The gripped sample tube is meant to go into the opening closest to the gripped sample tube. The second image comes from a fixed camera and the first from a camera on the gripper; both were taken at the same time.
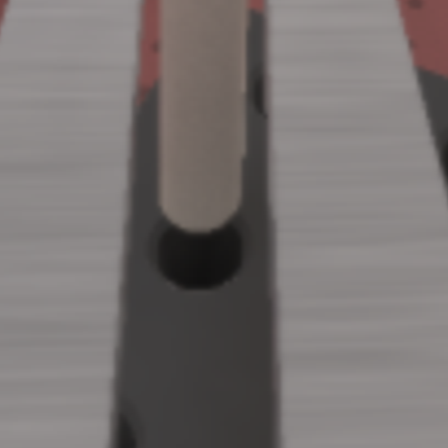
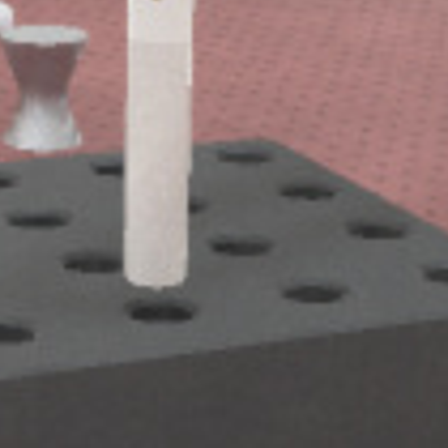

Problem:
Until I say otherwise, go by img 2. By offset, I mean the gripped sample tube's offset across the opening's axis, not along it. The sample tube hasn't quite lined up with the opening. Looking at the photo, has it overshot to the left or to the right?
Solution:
It has overshot to the left.
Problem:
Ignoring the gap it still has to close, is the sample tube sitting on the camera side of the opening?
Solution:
Yes
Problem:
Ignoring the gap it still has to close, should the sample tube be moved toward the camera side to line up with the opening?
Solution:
No
